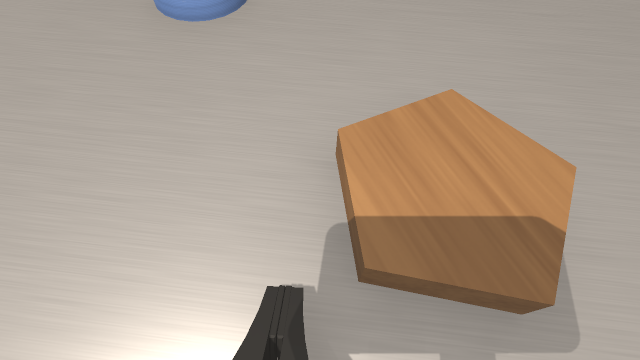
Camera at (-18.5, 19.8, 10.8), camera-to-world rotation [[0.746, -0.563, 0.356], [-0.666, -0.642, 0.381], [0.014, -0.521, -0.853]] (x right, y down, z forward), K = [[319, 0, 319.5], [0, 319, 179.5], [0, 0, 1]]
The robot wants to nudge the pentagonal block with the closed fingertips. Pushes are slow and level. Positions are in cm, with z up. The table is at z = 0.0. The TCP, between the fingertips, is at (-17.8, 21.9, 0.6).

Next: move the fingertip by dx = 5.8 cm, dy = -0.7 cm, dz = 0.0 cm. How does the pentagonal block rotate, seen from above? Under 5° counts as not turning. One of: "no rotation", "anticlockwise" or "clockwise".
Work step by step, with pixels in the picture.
The push goes from (285, 296) to (424, 201).
In the picture, it goes mostly right.
The center of mass is at (445, 190). Projected to the push's height, it's at (443, 194).
The push's line passes through the center of mass.
Pushing right, through the center of mass, slides it with almost no turn.
Answer: no rotation
